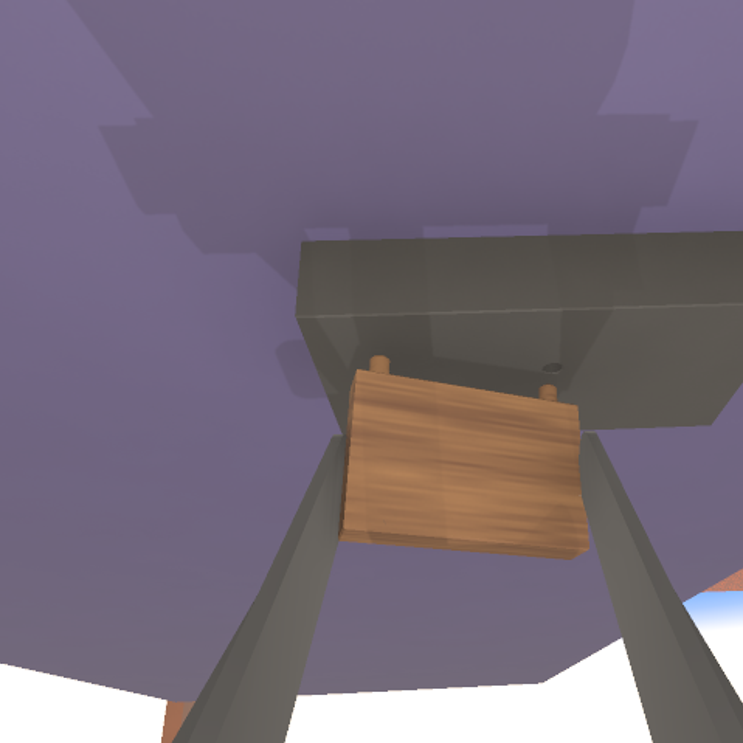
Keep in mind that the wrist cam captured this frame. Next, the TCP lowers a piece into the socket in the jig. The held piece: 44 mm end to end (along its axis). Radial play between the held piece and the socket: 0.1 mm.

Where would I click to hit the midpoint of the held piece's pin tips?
[467, 373]

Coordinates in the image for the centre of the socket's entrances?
[467, 371]

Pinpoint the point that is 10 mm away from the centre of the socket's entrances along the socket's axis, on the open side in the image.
[469, 406]

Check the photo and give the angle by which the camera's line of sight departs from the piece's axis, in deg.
59 deg

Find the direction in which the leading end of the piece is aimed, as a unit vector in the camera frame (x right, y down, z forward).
[-0.02, -0.90, 0.43]

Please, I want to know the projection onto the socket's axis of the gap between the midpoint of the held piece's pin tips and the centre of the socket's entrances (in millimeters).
2.3 mm

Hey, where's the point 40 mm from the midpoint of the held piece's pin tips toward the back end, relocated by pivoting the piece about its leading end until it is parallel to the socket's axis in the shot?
[474, 529]

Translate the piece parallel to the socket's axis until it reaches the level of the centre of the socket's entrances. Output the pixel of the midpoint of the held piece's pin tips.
[466, 365]

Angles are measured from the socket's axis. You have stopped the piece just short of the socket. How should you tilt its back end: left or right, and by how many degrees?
Right, 2°

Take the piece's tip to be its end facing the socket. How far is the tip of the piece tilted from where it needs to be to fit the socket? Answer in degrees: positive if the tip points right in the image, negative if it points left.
+2°

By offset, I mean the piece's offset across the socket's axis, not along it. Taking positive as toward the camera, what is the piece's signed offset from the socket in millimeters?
+2.7 mm

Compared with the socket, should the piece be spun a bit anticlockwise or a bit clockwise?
anticlockwise

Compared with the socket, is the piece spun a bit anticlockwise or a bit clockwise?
clockwise

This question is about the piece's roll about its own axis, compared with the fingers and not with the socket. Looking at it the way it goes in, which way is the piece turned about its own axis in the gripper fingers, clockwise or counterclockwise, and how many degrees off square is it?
18° clockwise

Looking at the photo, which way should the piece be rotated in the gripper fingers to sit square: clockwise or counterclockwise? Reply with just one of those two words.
counterclockwise
